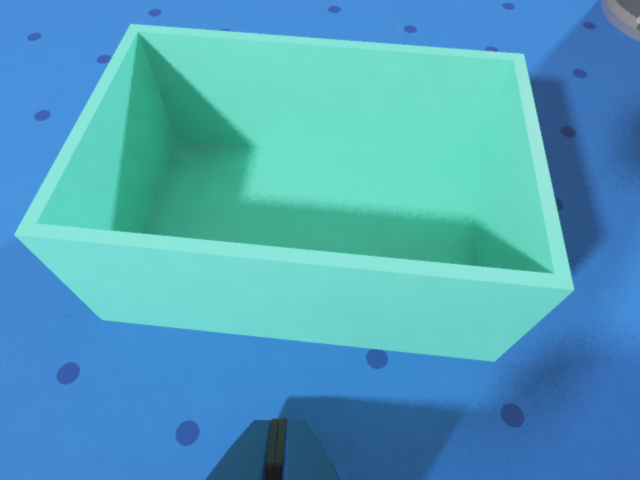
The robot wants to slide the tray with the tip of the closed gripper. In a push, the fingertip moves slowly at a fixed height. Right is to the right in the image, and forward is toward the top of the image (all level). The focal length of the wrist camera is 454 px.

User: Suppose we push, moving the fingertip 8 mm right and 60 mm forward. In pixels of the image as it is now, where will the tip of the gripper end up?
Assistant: [307, 262]

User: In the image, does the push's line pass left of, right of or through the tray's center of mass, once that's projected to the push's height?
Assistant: Through it

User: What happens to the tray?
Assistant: It slides along with almost no turn.

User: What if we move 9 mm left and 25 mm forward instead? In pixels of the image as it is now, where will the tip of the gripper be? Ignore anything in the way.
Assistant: [255, 352]

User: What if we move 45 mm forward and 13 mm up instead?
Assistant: [283, 282]

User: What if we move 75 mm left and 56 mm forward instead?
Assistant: [82, 269]

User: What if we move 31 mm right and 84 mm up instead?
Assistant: [449, 336]
